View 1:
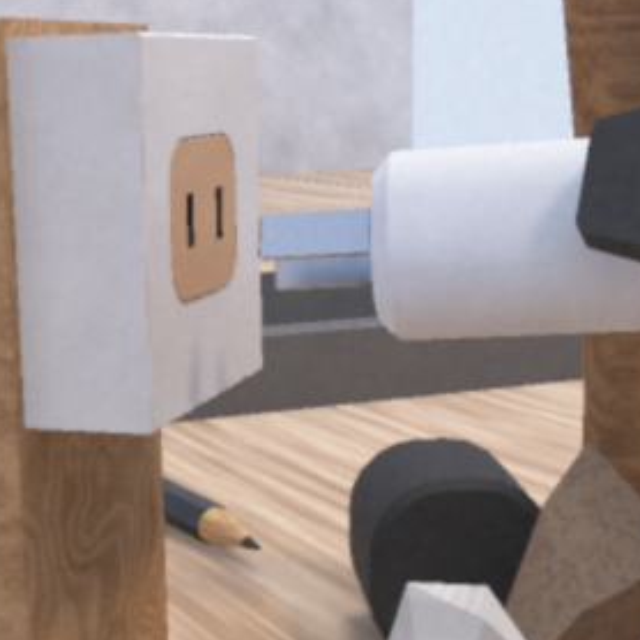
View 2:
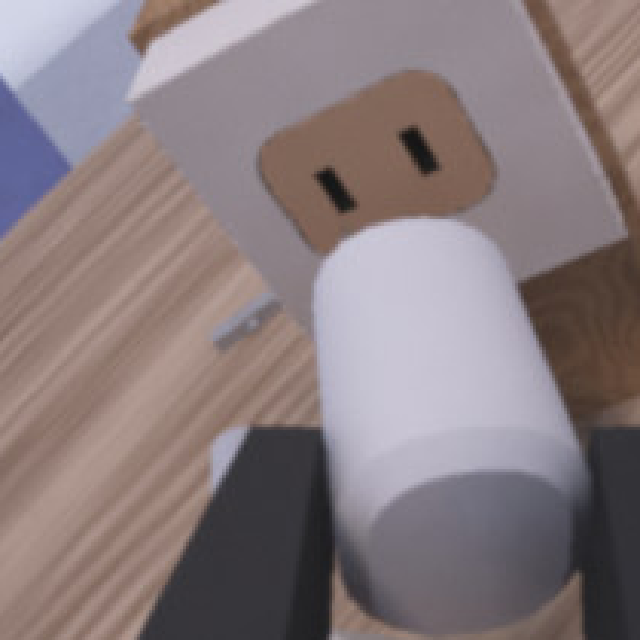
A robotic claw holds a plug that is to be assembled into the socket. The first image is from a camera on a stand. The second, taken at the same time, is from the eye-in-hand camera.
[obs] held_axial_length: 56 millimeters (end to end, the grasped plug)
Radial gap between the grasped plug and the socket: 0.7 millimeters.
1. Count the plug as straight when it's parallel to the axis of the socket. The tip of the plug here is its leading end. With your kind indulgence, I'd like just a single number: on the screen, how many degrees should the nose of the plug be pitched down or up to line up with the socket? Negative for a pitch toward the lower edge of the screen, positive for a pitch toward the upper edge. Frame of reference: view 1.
+3°
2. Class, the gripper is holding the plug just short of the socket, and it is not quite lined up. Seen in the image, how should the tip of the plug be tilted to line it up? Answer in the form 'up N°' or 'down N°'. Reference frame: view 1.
up 3°
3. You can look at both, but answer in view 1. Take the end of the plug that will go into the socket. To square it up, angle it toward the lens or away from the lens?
Away from the lens
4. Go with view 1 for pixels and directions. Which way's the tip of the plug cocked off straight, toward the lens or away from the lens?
Toward
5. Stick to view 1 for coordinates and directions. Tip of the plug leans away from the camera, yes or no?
No
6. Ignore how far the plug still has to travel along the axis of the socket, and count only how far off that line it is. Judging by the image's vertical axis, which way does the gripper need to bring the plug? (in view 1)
Up
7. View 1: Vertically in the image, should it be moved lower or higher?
Higher
